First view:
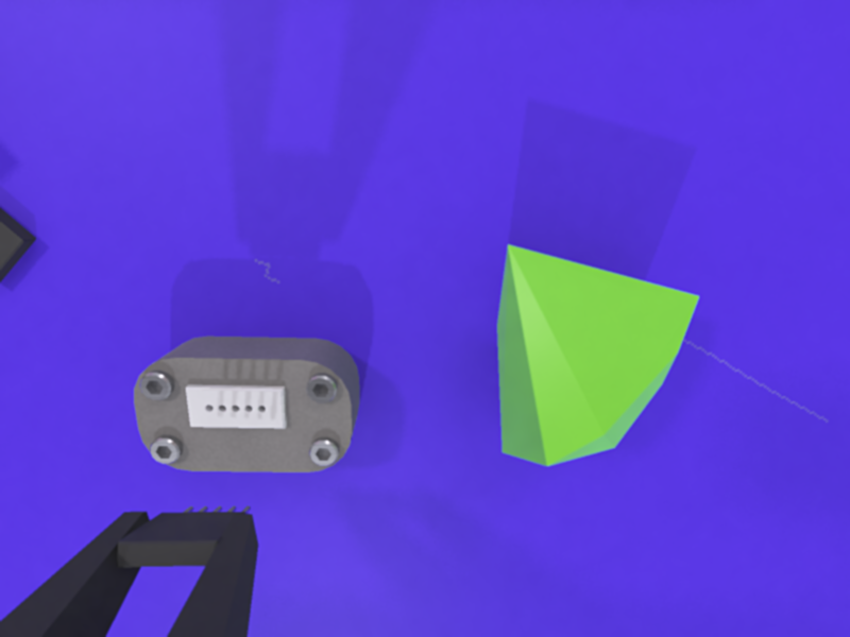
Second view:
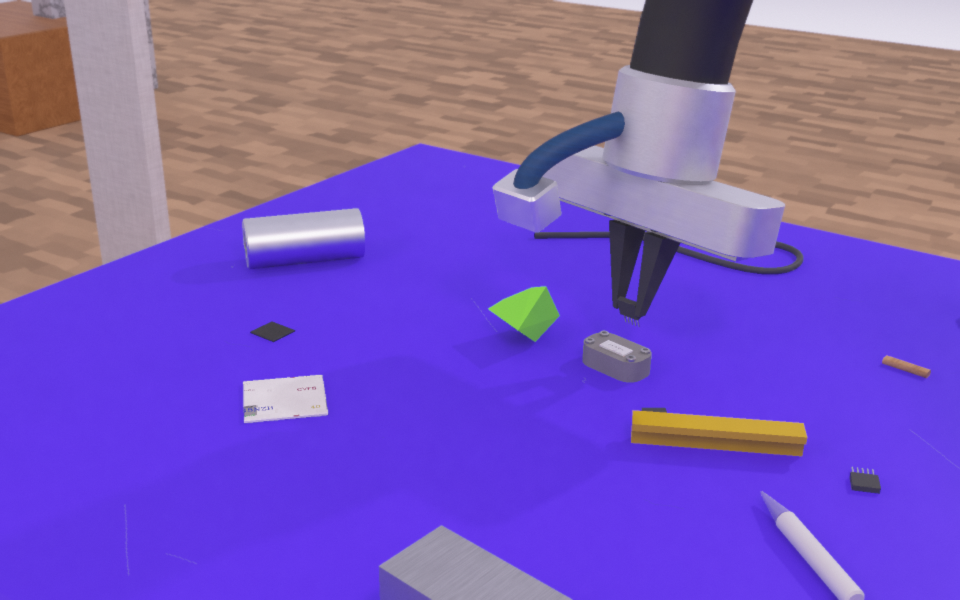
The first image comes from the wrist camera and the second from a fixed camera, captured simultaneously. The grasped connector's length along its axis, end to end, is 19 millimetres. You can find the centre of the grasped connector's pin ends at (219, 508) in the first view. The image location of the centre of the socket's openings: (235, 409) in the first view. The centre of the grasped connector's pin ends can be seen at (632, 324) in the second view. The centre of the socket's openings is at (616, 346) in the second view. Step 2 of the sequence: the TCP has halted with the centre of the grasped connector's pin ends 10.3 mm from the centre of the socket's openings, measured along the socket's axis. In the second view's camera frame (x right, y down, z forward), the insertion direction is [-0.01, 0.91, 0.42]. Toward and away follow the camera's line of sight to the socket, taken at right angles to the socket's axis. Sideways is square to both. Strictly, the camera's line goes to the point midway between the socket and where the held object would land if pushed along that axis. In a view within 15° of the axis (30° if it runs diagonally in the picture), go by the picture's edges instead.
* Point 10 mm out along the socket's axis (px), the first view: (213, 435)
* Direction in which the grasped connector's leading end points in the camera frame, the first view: [-0.05, 0.07, 1.00]
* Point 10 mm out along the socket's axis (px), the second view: (617, 332)
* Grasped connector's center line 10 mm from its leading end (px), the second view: (629, 311)
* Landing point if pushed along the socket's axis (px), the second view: (631, 339)
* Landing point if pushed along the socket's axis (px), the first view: (240, 474)

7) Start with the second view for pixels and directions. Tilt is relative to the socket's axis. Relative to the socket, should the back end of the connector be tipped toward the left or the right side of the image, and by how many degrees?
Toward the right side, 13.0 degrees

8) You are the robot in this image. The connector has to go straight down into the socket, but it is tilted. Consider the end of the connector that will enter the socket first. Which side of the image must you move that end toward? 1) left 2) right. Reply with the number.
1

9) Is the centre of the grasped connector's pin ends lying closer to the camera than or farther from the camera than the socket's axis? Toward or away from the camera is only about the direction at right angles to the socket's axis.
Farther

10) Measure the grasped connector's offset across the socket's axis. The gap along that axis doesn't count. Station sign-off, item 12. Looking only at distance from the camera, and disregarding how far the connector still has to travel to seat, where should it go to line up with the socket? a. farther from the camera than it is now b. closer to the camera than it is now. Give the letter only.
b

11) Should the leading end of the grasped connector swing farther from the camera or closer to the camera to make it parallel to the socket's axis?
Closer

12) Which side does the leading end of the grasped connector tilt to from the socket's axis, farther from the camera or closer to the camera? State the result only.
Farther

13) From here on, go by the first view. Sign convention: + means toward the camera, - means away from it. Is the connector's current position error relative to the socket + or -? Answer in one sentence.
The error is -.
